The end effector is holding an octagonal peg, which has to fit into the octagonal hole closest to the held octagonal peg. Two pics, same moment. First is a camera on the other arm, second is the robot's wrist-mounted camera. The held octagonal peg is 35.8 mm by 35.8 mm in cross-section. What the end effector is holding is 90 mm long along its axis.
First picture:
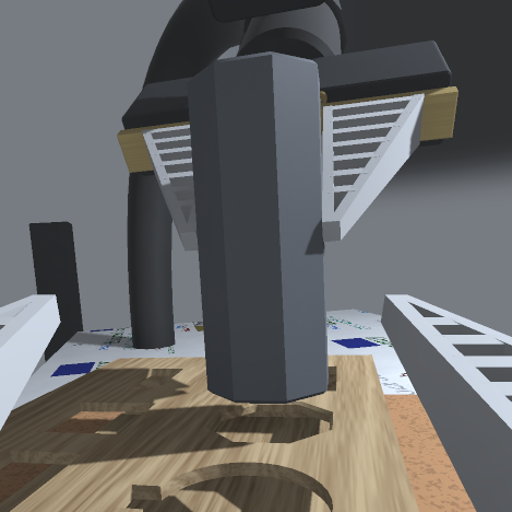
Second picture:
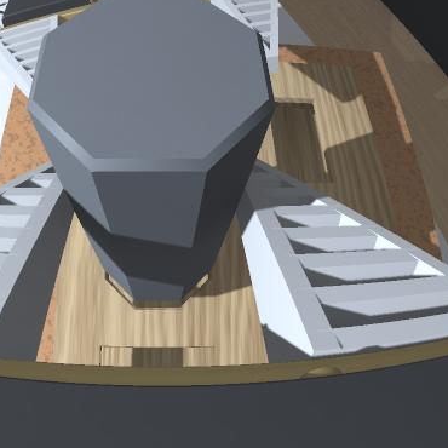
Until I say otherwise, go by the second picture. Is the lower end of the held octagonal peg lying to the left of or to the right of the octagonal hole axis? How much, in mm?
0 mm

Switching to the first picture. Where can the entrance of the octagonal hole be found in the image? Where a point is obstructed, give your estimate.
[270, 419]

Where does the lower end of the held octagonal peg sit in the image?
[269, 387]

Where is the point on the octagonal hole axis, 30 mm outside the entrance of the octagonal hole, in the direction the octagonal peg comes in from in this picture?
[266, 325]

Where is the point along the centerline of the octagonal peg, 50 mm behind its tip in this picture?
[261, 223]

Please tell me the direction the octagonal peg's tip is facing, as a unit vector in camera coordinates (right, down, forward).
[0.06, 0.99, 0.14]

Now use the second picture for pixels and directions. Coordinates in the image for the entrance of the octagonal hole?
[158, 257]

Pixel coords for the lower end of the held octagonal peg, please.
[157, 249]

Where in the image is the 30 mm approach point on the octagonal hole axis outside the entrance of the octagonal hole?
[157, 229]

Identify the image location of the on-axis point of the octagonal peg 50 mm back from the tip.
[155, 183]

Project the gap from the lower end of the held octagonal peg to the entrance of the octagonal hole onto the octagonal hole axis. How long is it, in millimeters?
10 mm

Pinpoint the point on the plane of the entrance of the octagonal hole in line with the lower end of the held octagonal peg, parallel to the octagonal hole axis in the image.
[158, 257]

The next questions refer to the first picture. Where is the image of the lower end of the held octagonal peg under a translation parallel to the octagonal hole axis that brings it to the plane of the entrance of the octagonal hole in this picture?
[271, 419]
